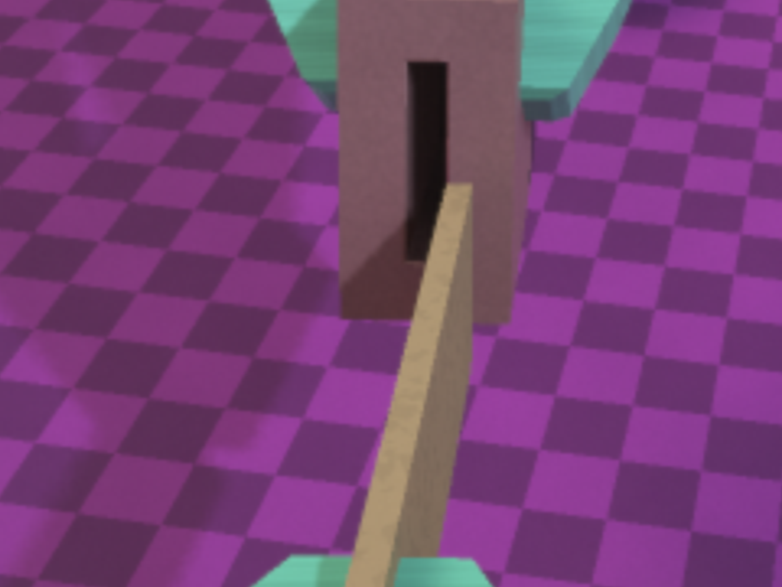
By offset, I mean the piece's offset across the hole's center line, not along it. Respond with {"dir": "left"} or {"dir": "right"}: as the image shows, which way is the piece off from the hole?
{"dir": "right"}

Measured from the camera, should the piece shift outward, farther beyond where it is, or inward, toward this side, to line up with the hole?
Inward
